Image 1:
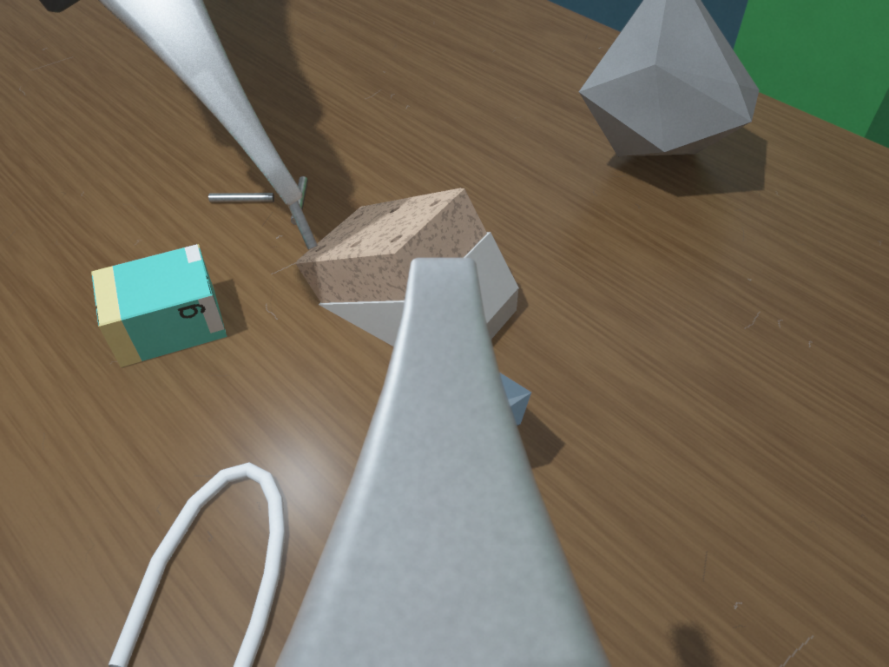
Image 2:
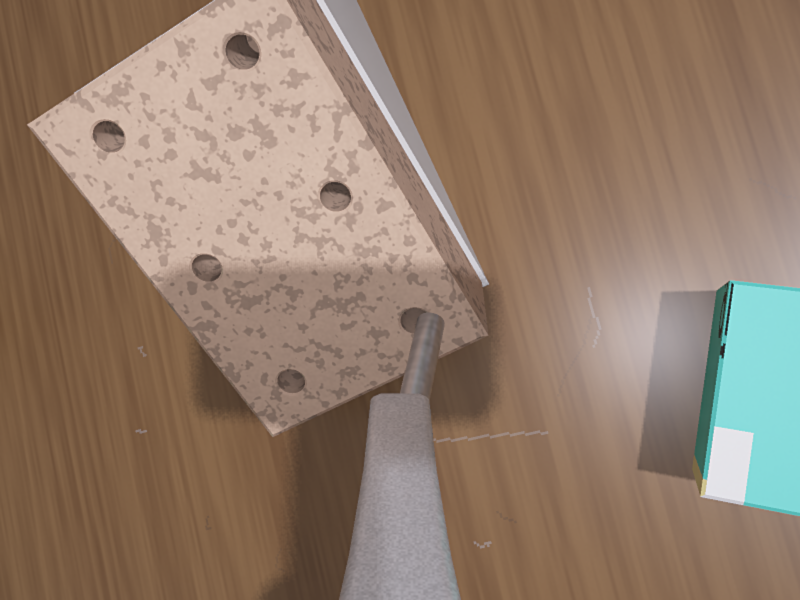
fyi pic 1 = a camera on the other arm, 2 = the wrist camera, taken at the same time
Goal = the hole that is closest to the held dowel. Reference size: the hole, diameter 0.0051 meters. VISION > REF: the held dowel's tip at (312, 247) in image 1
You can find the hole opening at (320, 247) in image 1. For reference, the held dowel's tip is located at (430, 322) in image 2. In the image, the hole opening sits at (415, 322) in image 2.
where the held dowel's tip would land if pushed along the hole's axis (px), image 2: (430, 316)
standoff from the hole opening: 2.2 mm
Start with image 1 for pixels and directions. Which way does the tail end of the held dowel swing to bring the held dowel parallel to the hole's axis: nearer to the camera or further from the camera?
nearer
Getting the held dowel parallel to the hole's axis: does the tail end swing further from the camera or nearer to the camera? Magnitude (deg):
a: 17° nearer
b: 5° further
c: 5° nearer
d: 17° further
a
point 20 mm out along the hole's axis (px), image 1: (296, 209)
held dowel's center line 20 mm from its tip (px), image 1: (293, 205)
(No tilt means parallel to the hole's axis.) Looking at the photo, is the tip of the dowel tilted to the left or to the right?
To the left.
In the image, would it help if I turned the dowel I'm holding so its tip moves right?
Yes
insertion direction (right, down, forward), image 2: [0.04, -0.45, 0.89]
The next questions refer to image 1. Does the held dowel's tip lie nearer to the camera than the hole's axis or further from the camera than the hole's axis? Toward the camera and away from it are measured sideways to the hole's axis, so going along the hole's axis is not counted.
nearer
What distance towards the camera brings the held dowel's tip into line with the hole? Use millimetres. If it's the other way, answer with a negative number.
-1.1
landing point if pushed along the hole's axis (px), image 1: (315, 251)
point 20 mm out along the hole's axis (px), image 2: (411, 384)
